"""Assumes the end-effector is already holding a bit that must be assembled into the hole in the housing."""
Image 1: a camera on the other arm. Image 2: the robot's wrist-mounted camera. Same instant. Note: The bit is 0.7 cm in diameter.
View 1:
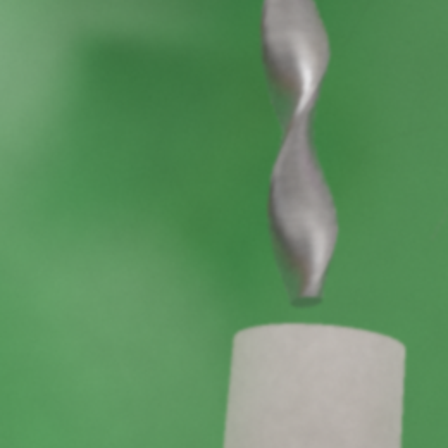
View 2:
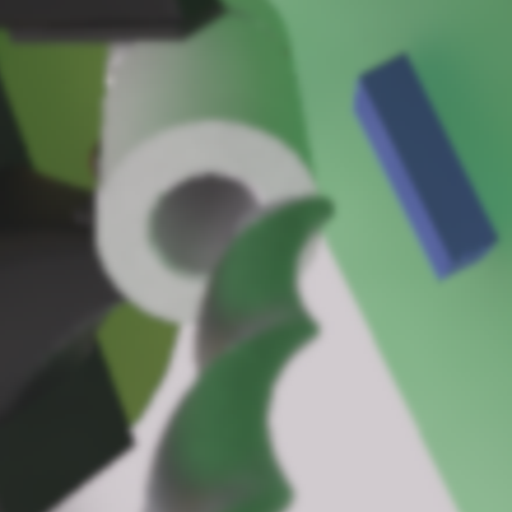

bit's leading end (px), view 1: [306, 302]
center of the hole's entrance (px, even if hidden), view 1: [319, 346]
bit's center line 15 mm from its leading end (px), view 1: [299, 153]
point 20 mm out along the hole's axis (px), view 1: [333, 139]
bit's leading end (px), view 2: [282, 222]
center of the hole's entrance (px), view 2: [208, 228]
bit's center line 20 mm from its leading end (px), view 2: [249, 366]
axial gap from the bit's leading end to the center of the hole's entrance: 5.5 mm
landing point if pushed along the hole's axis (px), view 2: [277, 185]
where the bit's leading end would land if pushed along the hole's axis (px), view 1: [302, 356]
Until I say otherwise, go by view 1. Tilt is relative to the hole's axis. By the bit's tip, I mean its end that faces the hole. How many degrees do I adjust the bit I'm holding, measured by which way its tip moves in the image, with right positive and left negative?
-7°
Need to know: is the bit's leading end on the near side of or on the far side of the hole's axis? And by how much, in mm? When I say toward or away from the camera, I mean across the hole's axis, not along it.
5.2 mm to the far side
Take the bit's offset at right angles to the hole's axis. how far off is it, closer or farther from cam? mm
farther, 5.2 mm
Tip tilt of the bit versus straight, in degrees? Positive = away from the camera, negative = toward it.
+7°
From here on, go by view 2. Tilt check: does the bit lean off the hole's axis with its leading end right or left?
right
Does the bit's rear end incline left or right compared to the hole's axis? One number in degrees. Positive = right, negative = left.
-8
